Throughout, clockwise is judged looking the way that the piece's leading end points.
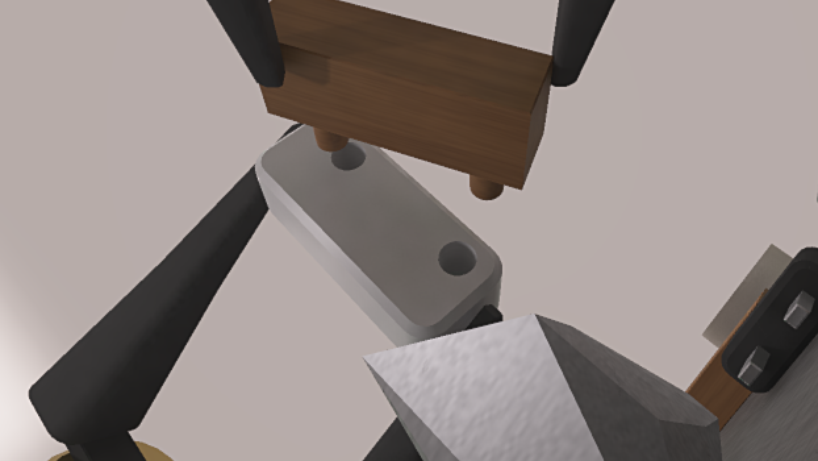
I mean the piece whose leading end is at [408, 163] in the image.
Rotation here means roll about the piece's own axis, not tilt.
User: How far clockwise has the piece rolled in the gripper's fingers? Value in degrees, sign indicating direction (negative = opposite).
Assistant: 21
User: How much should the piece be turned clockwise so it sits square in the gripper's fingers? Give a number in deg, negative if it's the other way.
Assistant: -21
